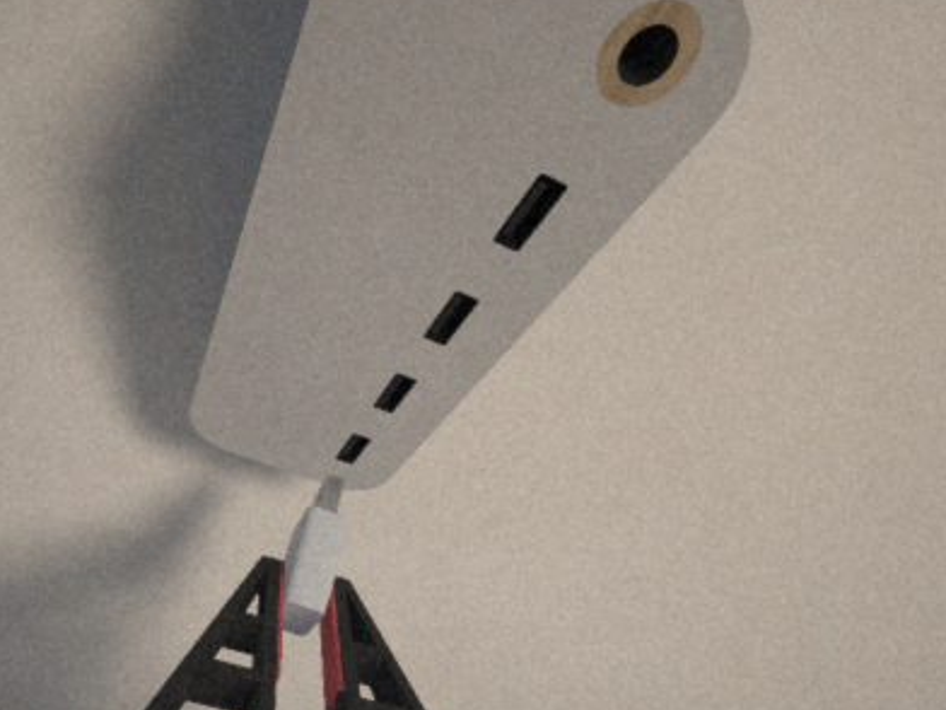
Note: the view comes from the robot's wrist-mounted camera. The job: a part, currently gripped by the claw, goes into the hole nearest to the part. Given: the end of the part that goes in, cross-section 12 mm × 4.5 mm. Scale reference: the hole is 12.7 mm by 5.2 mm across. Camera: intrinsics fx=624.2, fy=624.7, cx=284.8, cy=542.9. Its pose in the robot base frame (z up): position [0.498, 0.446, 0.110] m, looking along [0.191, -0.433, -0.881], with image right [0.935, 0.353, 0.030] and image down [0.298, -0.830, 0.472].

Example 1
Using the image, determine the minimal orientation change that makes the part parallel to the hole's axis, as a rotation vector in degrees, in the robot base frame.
[0, 3, 2]
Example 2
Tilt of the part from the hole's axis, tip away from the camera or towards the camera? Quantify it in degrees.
Away, 1°
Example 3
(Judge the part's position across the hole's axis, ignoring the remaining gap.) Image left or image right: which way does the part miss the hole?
Image left
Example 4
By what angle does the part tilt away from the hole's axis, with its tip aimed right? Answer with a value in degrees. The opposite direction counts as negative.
4
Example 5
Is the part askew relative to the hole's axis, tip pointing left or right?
Right
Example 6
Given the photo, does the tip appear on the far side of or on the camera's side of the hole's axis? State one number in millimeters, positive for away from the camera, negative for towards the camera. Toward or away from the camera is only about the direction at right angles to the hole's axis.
2.9
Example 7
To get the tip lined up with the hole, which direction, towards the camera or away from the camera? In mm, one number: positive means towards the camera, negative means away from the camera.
2.9
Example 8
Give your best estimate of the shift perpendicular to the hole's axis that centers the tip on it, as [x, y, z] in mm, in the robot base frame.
[3.2, 3.2, 2.3]
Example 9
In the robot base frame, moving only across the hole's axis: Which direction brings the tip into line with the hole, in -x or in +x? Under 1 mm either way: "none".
+x
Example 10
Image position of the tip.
x=329, y=488
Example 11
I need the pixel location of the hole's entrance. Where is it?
x=352, y=449
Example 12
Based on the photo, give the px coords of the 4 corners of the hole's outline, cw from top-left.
x=353, y=432, x=372, y=439, x=352, y=465, x=334, y=458
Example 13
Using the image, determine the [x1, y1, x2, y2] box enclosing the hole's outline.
[334, 432, 372, 465]
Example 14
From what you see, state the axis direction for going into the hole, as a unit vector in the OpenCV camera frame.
[0.18, -0.87, 0.46]
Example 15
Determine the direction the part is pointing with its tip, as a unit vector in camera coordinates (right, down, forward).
[0.25, -0.84, 0.48]
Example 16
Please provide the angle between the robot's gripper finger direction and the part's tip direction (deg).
35°
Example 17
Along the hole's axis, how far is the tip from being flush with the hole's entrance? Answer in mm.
11.1 mm
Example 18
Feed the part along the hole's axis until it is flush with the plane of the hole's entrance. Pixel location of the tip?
x=335, y=453
